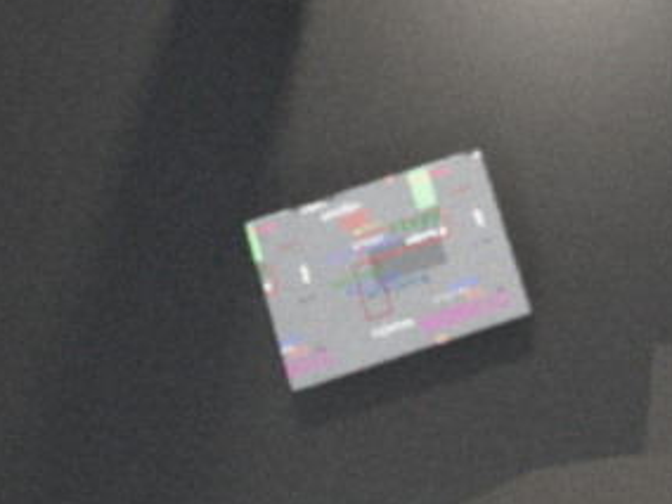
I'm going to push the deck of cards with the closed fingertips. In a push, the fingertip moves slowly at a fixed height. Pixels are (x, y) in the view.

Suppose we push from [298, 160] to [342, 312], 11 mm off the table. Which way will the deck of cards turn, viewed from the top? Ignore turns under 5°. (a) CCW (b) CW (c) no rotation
a
